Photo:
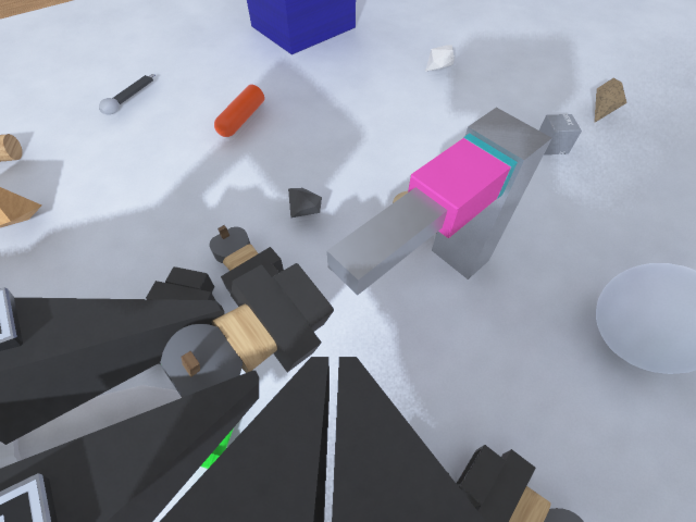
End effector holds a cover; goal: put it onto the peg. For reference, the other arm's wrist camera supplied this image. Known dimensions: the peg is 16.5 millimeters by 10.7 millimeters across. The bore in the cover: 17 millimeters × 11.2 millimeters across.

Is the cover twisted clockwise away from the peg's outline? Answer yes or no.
Yes
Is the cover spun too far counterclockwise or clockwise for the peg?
Clockwise
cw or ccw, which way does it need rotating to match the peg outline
ccw
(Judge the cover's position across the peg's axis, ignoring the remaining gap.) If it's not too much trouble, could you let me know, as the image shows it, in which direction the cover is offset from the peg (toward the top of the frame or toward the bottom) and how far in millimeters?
Toward the top of the frame, 0.8 mm
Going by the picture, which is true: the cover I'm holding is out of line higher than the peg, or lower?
higher
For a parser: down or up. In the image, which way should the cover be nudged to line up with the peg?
down
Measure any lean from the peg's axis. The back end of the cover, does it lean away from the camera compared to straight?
No
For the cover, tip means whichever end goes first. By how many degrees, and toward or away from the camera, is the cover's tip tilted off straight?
9 degrees, away from the camera.
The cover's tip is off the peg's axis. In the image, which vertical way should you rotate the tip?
Up
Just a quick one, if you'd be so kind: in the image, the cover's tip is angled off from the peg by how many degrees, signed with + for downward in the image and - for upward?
+4°
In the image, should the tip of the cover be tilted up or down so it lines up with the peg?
up
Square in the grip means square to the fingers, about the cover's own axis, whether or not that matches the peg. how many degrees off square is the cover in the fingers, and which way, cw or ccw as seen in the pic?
14° cw
